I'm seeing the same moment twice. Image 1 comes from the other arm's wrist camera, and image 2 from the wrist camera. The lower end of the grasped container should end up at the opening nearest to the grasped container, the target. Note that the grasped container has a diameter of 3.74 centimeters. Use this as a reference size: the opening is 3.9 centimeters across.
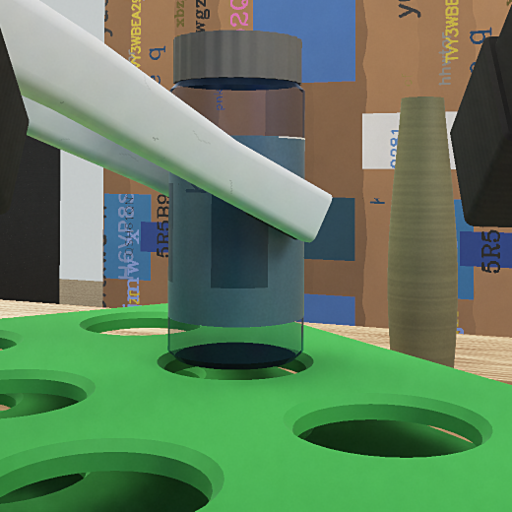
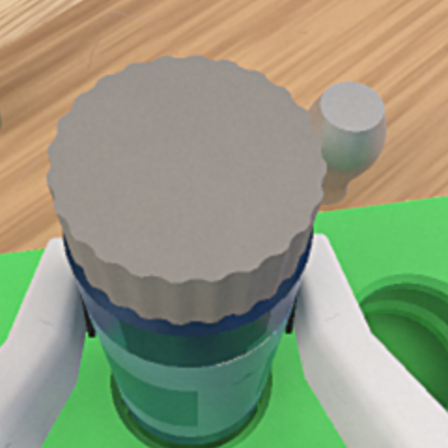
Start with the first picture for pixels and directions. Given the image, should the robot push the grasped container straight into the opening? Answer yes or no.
Yes. It's lined up and straight, so slide it straight in.
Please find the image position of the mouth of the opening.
x=235, y=359
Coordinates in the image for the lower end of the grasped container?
x=235, y=355
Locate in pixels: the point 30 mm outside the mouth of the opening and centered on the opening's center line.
x=236, y=250
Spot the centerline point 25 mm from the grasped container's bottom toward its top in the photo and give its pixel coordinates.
x=236, y=263
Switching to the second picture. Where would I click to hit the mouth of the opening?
x=191, y=377
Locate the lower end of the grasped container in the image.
x=191, y=375
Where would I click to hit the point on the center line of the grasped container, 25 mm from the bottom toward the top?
x=191, y=340
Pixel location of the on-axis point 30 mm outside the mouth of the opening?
x=190, y=334
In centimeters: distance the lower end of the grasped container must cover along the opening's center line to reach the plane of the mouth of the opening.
0.1 cm
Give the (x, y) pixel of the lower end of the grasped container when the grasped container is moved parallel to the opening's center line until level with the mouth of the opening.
x=191, y=377
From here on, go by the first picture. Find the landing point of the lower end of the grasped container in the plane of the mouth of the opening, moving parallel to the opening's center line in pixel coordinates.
x=235, y=359
